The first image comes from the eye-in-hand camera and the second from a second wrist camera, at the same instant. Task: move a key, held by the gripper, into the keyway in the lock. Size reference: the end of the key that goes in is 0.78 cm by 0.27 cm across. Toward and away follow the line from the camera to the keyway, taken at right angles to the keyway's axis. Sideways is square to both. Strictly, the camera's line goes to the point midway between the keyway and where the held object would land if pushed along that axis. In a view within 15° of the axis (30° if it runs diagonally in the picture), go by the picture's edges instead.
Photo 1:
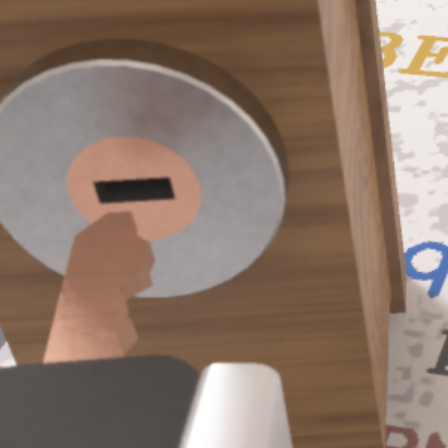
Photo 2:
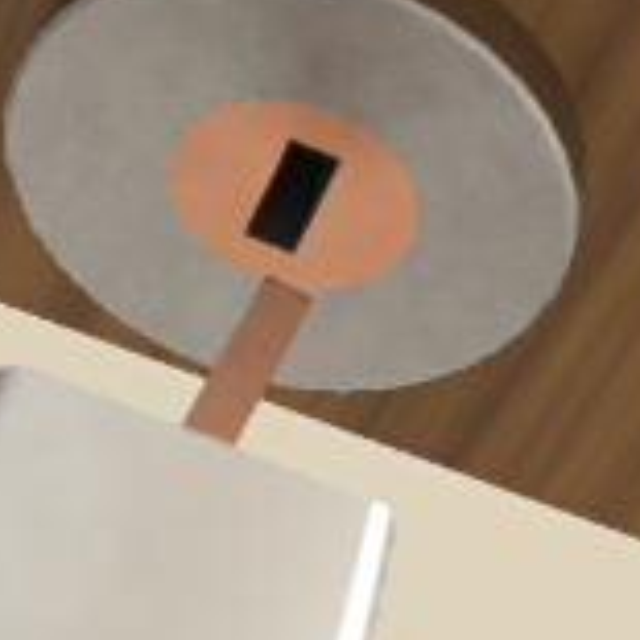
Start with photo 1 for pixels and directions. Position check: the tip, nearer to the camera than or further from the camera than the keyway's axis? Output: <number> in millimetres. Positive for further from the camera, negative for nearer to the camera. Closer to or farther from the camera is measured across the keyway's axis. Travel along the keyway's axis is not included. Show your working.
Photo 1: tip at (122, 221), keyway at (134, 190)
Photo 2: tip at (282, 298), keyway at (292, 197)
Let g be the gap along the axis, d the offset away from photo 1's camera, and s the offset to the right in photo 1
s ≈ -0.1 mm
In photo 1 it looks 3.3 mm out along the axis: 0.63 g + 0.78 d = 3.3
In photo 2 it looks 5.3 mm out along the axis: 0.68 g - 0.39 d + 0.62 s = 5.3
Solving: g = 7.0 mm, d = -1.5 mm
Answer: -1.5
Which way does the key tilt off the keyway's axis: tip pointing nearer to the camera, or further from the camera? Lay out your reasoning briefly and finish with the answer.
Tip at (122, 221)
20 mm back along its center line: (89, 380)
If it were straight, that would be at (73, 363)
The difference has a component of 13.8 px further from the camera
At about 7.93 px/mm, that's 13.8 / 7.93 = 1.7 mm
Its back end leans asin(1.7 / 20) = 5° that way, so its tip points nearer to the camera
Answer: nearer
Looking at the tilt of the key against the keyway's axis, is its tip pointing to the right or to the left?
left
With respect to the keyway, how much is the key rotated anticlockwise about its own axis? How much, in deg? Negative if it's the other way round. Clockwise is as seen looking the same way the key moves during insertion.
-2
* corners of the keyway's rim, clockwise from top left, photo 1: (92, 181), (170, 176), (176, 199), (99, 203)
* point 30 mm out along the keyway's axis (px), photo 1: (63, 400)
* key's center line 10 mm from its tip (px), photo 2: (210, 429)
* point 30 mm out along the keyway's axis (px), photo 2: (137, 623)
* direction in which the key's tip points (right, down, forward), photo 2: [0.14, -0.63, 0.76]
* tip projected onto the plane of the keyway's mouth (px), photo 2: (312, 213)
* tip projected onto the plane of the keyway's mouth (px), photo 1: (136, 179)
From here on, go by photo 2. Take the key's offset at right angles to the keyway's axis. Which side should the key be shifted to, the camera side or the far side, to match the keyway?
The camera side, 0.7 mm.
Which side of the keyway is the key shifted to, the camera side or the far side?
The far side, 0.7 mm.
